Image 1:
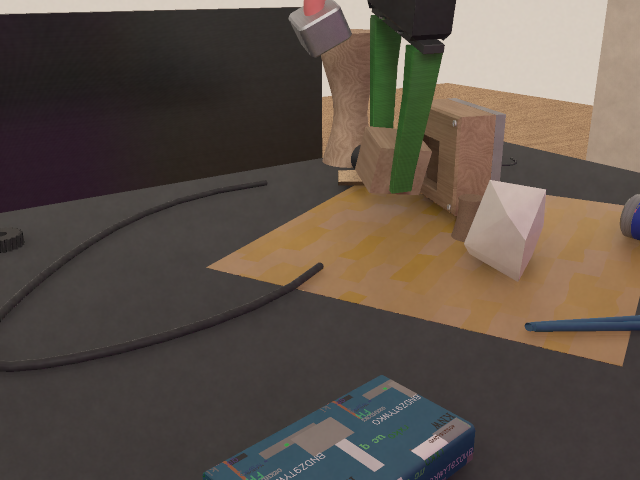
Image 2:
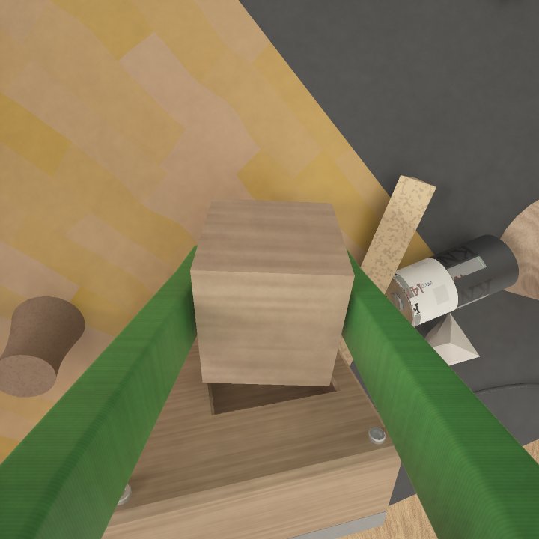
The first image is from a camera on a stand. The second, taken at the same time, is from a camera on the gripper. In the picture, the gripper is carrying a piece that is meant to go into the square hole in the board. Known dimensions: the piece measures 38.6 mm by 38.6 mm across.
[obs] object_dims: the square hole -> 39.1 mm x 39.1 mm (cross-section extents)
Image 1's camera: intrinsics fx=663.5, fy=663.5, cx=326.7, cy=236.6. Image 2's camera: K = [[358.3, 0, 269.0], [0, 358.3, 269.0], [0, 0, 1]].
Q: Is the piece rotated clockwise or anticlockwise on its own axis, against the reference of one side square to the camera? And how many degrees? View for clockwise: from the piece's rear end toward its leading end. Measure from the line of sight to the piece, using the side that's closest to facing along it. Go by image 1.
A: 26° clockwise
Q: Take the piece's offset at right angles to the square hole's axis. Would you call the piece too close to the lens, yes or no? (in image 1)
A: No
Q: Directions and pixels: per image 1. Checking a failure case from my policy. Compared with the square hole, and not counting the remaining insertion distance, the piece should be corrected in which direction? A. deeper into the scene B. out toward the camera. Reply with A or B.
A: B
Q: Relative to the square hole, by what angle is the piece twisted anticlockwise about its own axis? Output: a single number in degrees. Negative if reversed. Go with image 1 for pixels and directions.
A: -14
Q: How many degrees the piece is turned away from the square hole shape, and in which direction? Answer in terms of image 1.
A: 14° clockwise
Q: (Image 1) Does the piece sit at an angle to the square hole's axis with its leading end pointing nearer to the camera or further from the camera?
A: further
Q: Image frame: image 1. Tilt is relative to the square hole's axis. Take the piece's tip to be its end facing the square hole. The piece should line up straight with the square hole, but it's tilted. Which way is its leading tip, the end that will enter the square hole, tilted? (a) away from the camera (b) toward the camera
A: a
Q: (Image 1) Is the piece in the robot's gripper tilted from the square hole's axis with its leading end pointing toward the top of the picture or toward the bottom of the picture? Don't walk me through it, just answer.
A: down
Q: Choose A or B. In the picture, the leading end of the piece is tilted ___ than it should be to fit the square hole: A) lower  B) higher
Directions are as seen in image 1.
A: A
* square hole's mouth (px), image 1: [426, 161]
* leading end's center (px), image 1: [416, 162]
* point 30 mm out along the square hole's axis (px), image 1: [391, 163]
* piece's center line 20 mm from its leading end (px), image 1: [393, 160]
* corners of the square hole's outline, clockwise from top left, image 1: [417, 132], [438, 142], [436, 191], [415, 178]
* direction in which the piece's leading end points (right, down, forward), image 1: [0.95, 0.02, 0.32]
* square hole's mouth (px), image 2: [263, 357]
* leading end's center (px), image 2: [266, 337]
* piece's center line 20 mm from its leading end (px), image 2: [269, 293]
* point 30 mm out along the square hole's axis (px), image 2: [263, 285]
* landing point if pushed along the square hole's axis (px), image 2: [266, 355]
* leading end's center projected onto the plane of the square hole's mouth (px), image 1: [425, 161]
